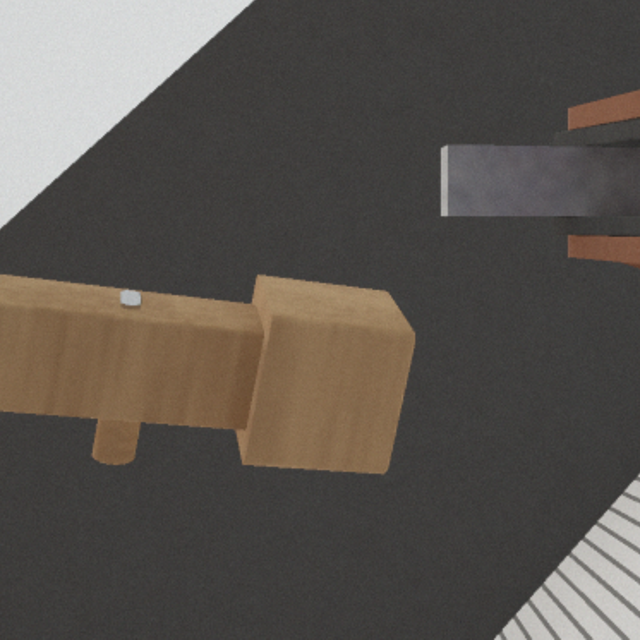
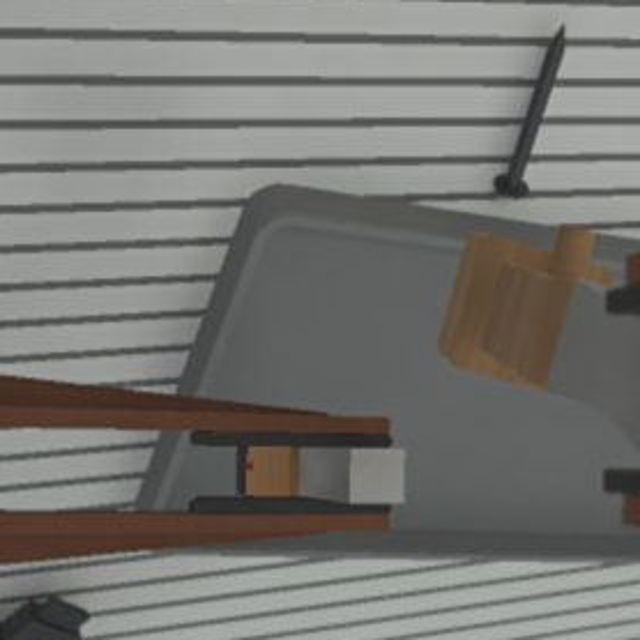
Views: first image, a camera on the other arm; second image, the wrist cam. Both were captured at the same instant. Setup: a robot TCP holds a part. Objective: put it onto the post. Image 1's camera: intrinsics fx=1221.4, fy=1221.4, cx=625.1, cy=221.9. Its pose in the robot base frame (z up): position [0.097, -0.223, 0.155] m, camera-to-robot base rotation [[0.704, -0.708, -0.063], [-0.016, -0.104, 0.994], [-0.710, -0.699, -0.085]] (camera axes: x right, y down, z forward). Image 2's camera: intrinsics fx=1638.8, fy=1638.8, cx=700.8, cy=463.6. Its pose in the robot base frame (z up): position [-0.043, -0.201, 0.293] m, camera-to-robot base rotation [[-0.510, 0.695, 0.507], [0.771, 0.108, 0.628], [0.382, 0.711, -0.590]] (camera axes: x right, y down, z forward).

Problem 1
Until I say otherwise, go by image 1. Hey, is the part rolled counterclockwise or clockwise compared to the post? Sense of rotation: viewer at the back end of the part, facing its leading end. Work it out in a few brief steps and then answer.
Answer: Across its leading end, its midline runs from (373, 447) to (402, 310)
Matched to the post, that would run from (376, 452) to (398, 307)
So it's rolled about 13° clockwise
Answer: Clockwise

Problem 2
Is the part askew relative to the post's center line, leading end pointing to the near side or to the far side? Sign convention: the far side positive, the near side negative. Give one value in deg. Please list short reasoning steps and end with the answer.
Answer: If it were straight, the part would be seen about 86° from end-on
It's seen about 76° from end-on
Its back end leans 86 - 76 = 10° to the near side, so its leading end points to the far side
Answer: 10

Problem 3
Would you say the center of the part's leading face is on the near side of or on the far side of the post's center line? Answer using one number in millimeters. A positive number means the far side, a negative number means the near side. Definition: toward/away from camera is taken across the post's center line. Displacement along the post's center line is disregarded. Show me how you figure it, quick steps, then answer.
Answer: Image 1: leading end at (387, 379), post at (444, 181)
Image 2: leading end at (512, 308), post at (377, 476)
Let g be the gap along the axis, d the offset away from image 1's camera, and s the offset downward in image 1
s ≈ 20.2 mm
In image 1 it looks 6.0 mm out along the axis: 0.99 g + 0.11 d - 0.01 s = 6.0
In image 2 it looks 14.4 mm out along the axis: 0.25 g + 0.96 d - 0.13 s = 14.4
Solving: g = 4.4 mm, d = 16.6 mm
Answer: 16.6

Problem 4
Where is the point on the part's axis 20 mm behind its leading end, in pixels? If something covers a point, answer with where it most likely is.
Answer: (195, 360)

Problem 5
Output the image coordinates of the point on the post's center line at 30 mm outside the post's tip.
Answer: (112, 178)

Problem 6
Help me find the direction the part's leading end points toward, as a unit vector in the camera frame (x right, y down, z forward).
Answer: [0.90, 0.15, 0.40]

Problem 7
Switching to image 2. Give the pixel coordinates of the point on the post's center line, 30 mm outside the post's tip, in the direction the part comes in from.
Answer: (447, 482)

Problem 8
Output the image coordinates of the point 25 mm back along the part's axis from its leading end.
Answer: (549, 325)

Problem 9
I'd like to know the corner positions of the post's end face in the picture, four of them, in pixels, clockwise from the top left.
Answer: (350, 448), (404, 449), (404, 503), (350, 503)

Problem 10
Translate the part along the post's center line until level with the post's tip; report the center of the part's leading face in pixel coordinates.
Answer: (501, 310)

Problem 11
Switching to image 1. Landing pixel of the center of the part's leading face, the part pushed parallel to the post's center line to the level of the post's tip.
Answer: (428, 378)
